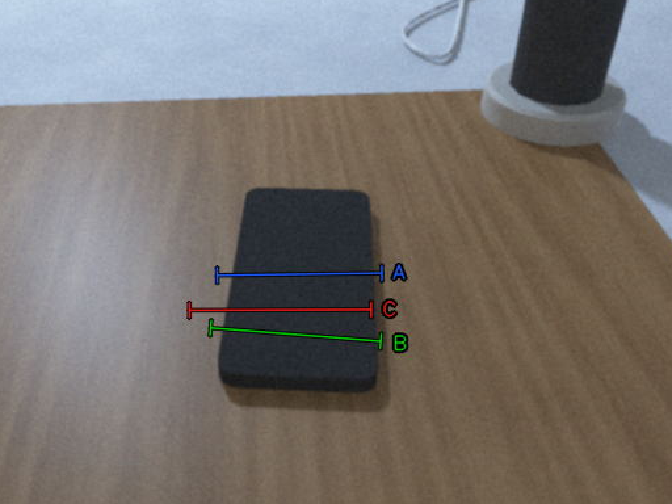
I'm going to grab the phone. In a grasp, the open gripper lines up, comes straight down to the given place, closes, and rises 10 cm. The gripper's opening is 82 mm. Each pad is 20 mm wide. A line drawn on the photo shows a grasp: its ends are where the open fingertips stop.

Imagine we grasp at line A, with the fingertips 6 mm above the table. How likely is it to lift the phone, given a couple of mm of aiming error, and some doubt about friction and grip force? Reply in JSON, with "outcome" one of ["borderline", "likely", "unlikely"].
{"outcome": "likely"}
